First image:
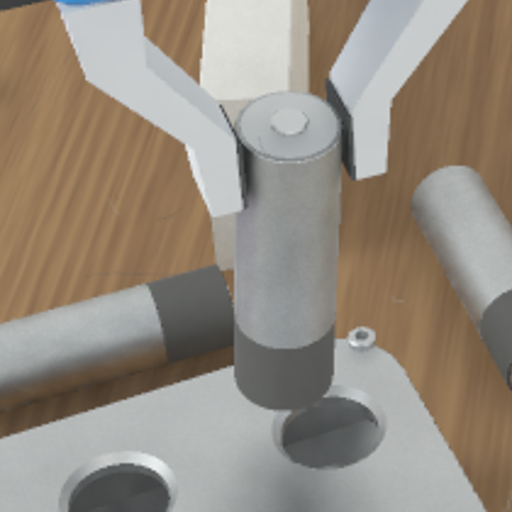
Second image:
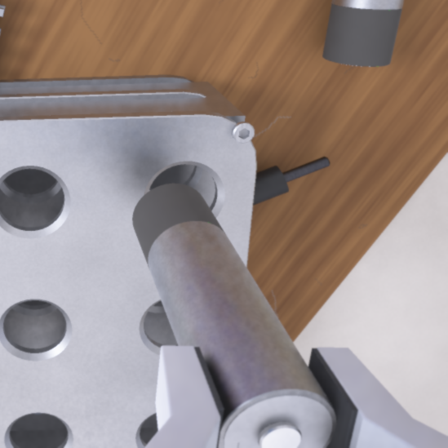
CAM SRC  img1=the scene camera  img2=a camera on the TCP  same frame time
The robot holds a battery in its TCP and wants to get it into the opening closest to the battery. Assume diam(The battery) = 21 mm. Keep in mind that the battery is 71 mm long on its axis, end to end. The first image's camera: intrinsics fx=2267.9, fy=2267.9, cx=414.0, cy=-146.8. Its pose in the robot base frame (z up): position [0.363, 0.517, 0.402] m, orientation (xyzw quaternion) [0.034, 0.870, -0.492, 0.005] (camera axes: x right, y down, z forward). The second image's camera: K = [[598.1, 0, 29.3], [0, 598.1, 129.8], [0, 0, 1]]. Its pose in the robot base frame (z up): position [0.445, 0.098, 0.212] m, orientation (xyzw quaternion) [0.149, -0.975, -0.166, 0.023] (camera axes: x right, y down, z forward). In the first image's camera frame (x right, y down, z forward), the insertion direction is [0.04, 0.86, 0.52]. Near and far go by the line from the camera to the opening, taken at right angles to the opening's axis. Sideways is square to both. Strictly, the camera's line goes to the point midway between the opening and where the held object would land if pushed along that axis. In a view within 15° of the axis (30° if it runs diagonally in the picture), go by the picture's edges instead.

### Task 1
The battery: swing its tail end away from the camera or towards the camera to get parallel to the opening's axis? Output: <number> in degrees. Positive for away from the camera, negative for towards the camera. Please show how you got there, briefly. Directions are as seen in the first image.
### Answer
If it were straight, the battery would be seen about 46° from end-on
It's seen about 42° from end-on
Its tail end leans 46 - 42 = 4° towards the camera, so its tip points away from the camera
Answer: 4

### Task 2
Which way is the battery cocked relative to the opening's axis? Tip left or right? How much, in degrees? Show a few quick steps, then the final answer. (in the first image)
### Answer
Tip at [283, 374]
50 mm back along its center line: [287, 200]
If it were straight, that would be at [266, 190]
The difference has a component of 20.5 px right
At about 5.03 px/mm, that's 20.5 / 5.03 = 4.1 mm
Its tail end leans asin(4.1 / 50) = 5° that way, so its tip points left
Answer: Left, 5 degrees

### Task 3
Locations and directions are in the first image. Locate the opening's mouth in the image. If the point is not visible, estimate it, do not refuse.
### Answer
[329, 426]

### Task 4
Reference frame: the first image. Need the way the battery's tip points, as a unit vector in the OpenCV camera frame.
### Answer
[-0.05, 0.82, 0.57]

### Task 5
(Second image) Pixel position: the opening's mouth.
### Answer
[184, 198]

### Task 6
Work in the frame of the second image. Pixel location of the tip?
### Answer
[169, 215]

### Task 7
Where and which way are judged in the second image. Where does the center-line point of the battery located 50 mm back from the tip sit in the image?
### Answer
[235, 349]

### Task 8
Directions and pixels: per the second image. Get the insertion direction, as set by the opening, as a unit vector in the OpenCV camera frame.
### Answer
[0.00, -0.33, 0.94]

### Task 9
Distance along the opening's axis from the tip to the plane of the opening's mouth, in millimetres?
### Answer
16.1 mm

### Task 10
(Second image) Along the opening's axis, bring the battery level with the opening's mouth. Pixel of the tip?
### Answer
[157, 190]

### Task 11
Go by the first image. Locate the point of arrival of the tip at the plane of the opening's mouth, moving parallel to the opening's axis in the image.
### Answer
[289, 429]

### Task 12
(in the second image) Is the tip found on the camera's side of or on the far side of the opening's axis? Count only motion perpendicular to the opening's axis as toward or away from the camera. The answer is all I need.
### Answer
Camera's side

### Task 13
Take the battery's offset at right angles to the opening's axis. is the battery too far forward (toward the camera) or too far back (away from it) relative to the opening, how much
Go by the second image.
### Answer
too far forward, 6.2 mm
